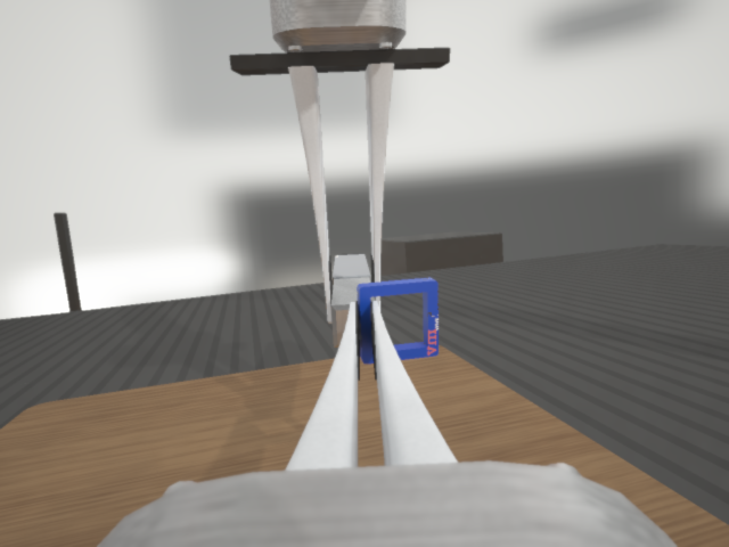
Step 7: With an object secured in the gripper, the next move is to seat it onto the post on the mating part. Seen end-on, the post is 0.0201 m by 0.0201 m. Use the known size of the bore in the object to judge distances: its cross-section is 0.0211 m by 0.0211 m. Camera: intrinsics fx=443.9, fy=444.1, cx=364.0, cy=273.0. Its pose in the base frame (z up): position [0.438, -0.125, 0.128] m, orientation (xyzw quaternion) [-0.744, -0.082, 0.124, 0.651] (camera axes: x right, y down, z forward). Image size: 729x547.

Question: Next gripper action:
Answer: Swing the object's tail end 8° to the left, pivoting on its leading end. Move the object 0.017 m to the left and 0.010 m away from the viewer. Then slide it straight on.
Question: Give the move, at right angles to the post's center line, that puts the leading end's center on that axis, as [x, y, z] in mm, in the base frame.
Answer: [-15.5, -4.2, -12.4]
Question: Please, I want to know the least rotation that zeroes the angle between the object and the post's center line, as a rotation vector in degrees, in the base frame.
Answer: [-1, 0, -8]
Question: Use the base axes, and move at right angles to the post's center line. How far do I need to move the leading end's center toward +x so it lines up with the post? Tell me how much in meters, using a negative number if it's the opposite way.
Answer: -0.015
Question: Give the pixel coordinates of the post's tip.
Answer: [354, 326]
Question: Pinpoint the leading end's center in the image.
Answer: [396, 318]
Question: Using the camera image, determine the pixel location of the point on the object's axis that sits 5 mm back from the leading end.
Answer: [399, 322]
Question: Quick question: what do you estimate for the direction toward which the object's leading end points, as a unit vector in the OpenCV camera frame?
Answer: [-0.19, -0.19, 0.96]
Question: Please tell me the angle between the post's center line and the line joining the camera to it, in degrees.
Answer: 18
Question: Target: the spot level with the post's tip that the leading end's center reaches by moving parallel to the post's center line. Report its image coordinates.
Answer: [388, 297]
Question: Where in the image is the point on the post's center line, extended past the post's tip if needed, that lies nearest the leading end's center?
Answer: [356, 352]
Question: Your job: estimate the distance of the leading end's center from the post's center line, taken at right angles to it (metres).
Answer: 0.020
